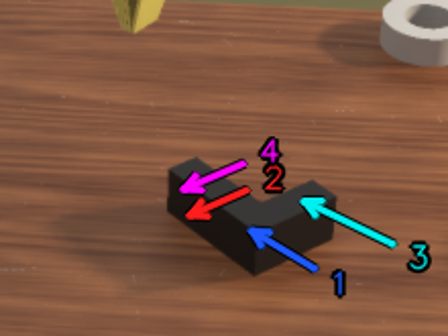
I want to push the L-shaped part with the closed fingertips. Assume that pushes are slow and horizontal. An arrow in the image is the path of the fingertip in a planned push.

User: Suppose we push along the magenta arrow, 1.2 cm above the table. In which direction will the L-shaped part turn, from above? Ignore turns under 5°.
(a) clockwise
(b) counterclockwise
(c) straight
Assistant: b
